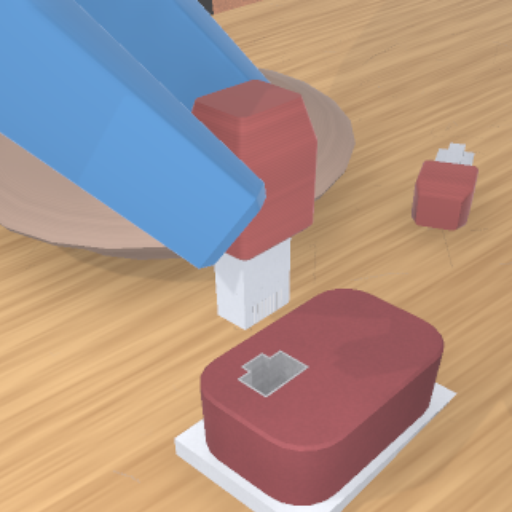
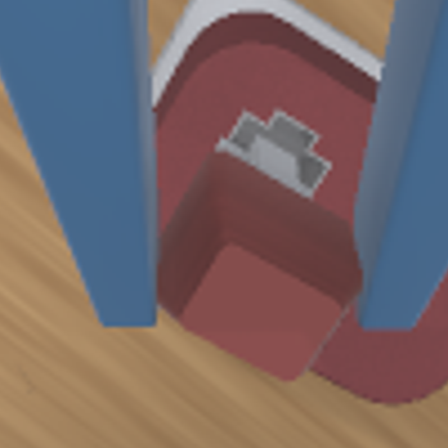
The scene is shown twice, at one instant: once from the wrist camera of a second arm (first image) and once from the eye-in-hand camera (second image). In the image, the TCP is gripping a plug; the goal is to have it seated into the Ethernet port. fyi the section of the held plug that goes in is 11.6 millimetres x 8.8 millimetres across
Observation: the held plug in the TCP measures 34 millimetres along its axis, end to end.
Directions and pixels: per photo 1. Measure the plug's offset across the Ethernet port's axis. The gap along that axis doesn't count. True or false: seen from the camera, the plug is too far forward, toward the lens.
True

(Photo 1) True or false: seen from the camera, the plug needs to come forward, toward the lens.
False
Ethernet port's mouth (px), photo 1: [273, 373]
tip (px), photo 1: [254, 309]
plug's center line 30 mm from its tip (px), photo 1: [250, 130]
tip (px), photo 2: [251, 187]
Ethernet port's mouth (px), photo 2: [271, 165]
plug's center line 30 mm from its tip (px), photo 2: [259, 296]
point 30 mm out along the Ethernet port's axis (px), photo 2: [282, 258]
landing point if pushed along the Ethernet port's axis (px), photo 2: [247, 141]
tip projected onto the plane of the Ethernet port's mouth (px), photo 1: [255, 380]

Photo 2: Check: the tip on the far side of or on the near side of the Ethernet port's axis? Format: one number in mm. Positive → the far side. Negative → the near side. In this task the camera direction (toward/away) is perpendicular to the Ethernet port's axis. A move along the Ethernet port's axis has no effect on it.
-3.4

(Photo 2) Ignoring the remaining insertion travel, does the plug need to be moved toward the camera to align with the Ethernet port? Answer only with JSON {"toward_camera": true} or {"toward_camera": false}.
{"toward_camera": false}
